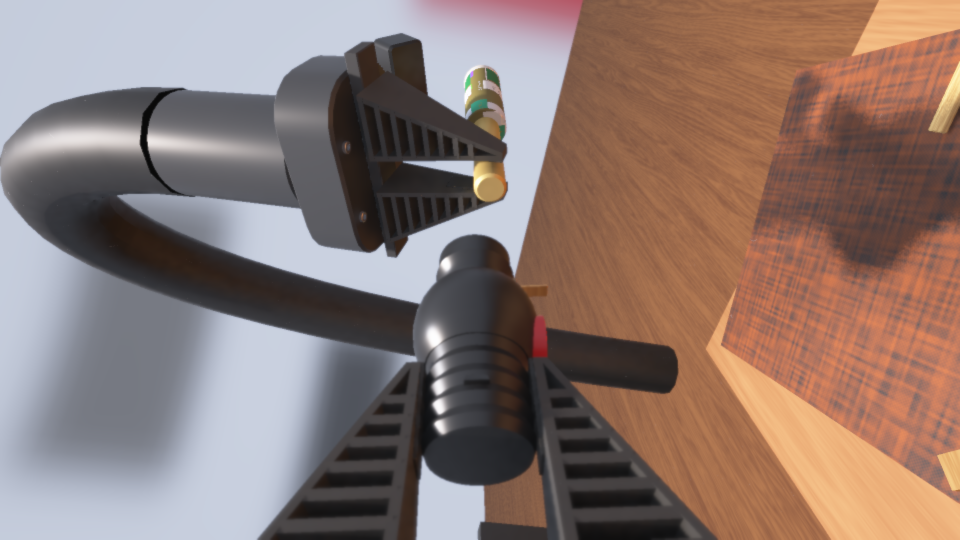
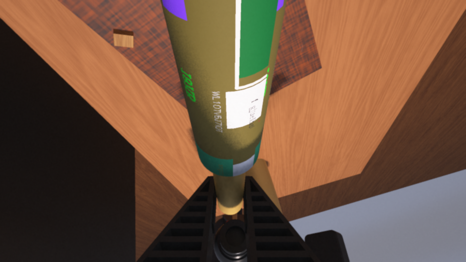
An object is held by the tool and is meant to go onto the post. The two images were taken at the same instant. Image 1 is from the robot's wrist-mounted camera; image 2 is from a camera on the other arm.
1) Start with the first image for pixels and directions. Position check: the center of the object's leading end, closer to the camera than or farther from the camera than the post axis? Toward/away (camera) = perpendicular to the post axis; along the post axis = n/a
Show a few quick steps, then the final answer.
The first image: leading end at (474, 262), post at (490, 189)
The second image: leading end at (235, 235), post at (230, 202)
Let g be the gap along the axis, d the offset away from the first image's camera, and s the offset to the right in the first image
s ≈ -7.2 mm
In the first image it looks 23.4 mm out along the axis: 0.5 g + 0.86 d + 0.03 s = 23.4
In the second image it looks 3.0 mm across the axis (right is positive): -1.0 d + 0.03 s = 3.0
Solving: g = 52.8 mm, d = -3.2 mm
Answer: Closer
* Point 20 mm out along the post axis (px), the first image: (492, 215)
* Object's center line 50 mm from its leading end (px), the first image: (477, 384)
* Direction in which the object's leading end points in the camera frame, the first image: [-0.02, -0.63, 0.78]
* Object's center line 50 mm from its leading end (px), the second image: (234, 247)
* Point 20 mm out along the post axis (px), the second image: (230, 212)
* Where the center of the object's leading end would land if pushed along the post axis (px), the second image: (236, 216)
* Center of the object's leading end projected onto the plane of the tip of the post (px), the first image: (472, 183)
